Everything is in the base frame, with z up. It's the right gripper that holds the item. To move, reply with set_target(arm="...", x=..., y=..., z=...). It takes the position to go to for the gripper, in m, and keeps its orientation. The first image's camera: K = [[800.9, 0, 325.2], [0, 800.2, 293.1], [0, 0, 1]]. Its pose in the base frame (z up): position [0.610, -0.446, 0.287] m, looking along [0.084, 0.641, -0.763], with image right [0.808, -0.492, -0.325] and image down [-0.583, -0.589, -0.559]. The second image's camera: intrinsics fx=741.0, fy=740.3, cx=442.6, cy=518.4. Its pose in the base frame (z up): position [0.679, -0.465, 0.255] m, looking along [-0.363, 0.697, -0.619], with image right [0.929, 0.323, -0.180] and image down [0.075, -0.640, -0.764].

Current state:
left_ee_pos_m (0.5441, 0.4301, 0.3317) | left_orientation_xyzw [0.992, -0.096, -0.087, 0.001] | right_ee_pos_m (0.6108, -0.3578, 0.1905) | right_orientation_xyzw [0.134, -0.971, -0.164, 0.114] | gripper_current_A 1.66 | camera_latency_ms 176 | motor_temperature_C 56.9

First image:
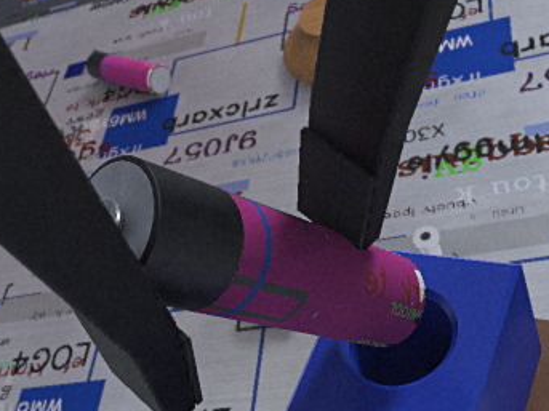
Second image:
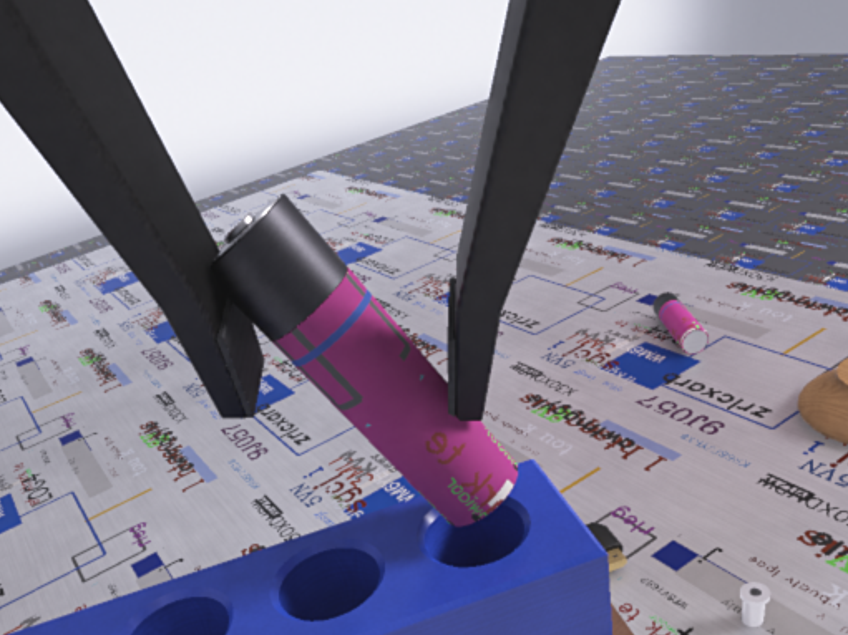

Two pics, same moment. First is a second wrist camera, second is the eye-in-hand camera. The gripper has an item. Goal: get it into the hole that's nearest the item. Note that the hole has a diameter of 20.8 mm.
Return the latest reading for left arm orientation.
[0.992, -0.096, -0.087, 0.001]
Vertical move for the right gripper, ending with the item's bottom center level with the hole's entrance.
set_target(arm="right", x=0.6108, y=-0.3578, z=0.1844)
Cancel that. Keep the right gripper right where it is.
set_target(arm="right", x=0.6108, y=-0.3578, z=0.1905)
